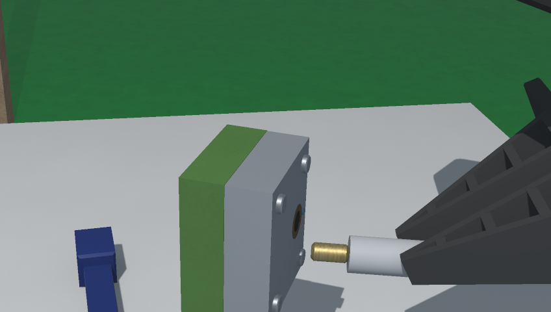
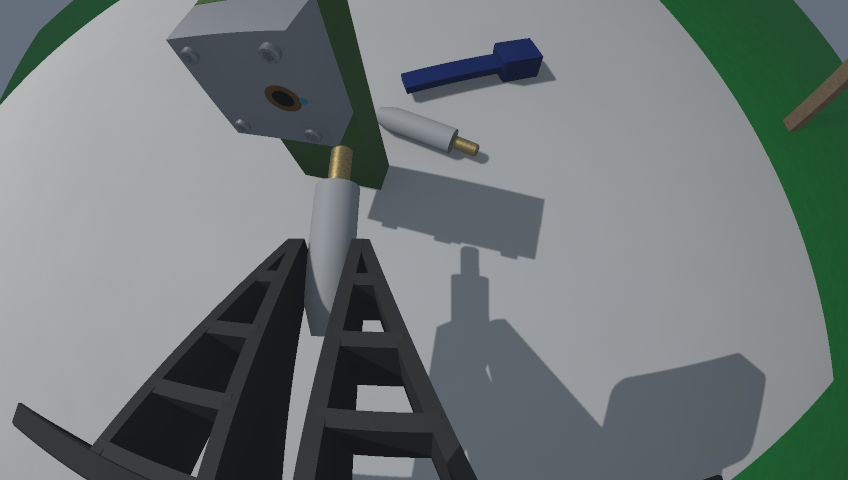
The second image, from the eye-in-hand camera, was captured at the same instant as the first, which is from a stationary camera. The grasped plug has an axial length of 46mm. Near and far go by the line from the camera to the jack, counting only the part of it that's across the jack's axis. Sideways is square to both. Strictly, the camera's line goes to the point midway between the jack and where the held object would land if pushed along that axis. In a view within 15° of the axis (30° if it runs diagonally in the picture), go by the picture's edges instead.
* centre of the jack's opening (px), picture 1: (297, 221)
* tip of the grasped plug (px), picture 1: (311, 251)
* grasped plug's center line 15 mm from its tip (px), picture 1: (362, 254)
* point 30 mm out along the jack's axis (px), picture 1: (406, 240)
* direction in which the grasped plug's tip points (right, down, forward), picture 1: [-1.00, -0.07, 0.02]
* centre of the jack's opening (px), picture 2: (282, 98)
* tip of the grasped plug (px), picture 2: (342, 148)
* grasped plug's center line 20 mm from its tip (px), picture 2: (334, 223)
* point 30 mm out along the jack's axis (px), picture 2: (226, 216)
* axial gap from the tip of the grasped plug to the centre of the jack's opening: 2 mm
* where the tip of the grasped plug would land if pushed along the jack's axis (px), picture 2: (344, 143)
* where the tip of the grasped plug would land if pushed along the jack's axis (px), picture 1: (305, 250)
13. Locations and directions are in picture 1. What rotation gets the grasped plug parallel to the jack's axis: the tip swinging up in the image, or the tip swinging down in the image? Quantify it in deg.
6 deg up
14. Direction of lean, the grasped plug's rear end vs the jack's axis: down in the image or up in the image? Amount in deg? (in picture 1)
6 deg up
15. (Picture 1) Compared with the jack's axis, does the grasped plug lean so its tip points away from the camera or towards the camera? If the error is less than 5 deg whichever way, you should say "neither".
towards
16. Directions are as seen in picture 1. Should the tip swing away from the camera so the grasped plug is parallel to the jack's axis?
yes
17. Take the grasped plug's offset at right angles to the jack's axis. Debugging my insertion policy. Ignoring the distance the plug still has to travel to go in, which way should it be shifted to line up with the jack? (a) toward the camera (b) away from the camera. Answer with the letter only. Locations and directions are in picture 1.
a
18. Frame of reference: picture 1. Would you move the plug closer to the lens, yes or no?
Yes
